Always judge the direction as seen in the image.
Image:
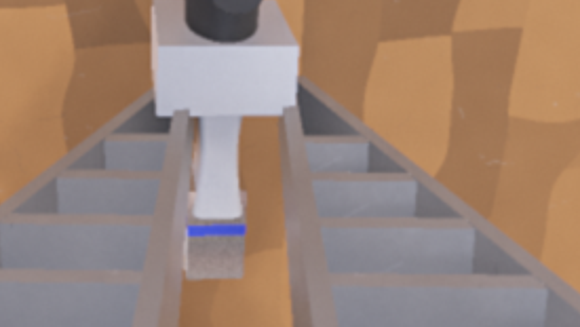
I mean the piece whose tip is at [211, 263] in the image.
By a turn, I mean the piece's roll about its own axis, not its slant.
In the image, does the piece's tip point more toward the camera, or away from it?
Away

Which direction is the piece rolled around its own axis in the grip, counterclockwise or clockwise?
Counterclockwise
